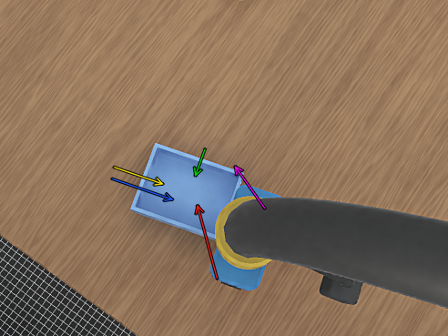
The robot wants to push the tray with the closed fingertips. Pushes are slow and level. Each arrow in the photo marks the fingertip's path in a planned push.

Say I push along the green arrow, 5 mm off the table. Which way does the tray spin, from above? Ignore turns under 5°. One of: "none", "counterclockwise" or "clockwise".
none
